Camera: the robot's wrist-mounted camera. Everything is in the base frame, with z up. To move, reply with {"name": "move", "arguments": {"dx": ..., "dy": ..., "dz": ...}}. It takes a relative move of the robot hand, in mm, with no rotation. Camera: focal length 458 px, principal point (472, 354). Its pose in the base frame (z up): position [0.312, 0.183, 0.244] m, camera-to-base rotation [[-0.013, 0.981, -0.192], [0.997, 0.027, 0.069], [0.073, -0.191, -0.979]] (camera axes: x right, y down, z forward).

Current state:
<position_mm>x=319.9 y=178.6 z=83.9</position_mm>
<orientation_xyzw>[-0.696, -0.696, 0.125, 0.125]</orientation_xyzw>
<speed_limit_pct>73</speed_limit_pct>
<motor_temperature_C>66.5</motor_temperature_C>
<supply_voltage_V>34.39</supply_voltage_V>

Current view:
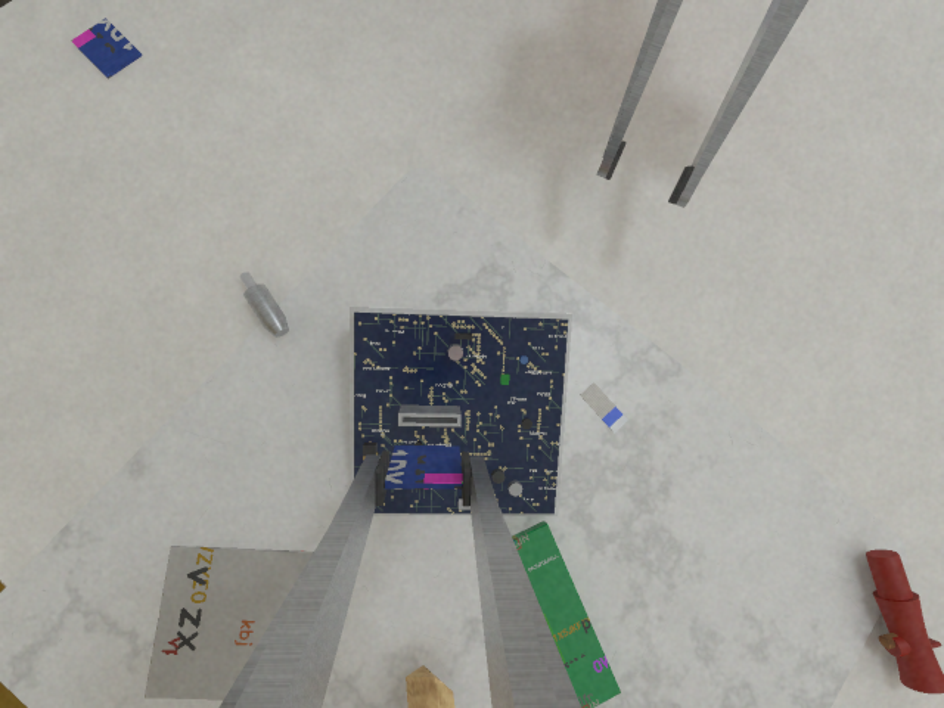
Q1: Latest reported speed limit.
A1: 73%

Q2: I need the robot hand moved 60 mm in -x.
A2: {"name": "move", "arguments": {"dx": -60.0, "dy": 0.0, "dz": 0.0}}
